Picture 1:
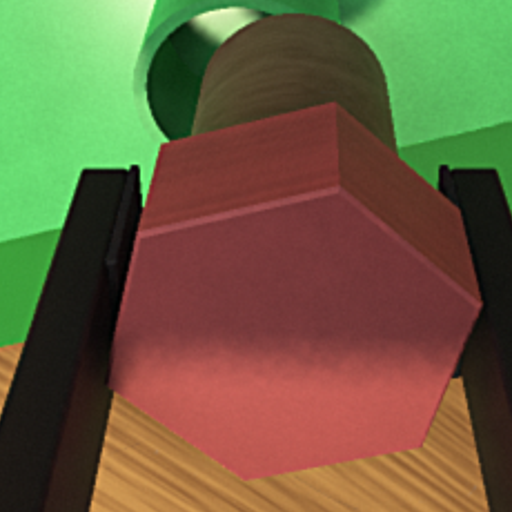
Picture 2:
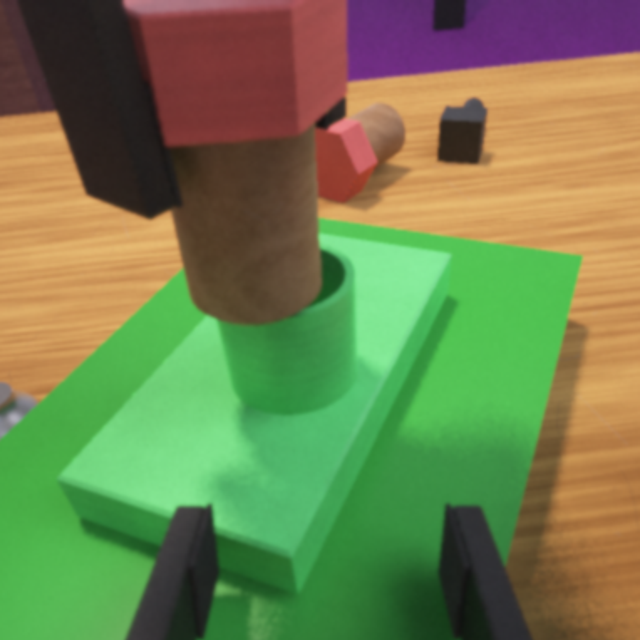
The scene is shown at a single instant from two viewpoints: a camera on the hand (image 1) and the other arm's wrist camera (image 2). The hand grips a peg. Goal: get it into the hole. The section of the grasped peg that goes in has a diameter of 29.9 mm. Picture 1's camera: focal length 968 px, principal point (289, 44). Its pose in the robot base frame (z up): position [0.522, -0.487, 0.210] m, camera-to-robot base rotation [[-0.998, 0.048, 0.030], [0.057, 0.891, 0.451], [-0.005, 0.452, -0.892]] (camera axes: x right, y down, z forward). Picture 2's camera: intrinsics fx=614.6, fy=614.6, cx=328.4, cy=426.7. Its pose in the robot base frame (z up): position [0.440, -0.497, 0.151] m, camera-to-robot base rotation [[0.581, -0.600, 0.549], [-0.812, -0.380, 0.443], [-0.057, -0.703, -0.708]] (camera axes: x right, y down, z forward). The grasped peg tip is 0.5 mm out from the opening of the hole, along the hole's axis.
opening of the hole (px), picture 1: (239, 92)
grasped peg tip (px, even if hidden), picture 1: (294, 92)
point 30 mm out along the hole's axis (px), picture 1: (228, 203)
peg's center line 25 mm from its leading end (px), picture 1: (292, 178)
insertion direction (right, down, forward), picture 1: [0.00, -0.45, 0.89]
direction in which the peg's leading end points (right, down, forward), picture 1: [0.02, -0.43, 0.90]
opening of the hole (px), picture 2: (282, 276)
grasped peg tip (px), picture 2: (256, 292)
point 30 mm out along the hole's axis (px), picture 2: (265, 145)
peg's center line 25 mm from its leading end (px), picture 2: (242, 184)
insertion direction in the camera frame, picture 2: [0.06, 0.70, 0.71]
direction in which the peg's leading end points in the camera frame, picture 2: [0.03, 0.70, 0.71]
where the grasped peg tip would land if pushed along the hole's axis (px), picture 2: (256, 294)
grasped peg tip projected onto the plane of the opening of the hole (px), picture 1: (294, 91)

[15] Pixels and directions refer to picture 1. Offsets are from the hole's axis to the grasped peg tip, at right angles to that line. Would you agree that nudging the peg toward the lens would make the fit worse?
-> Yes

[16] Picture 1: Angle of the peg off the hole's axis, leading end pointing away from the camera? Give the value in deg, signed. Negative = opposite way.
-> 1

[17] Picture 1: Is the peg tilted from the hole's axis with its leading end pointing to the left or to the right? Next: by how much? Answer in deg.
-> 1 degree right
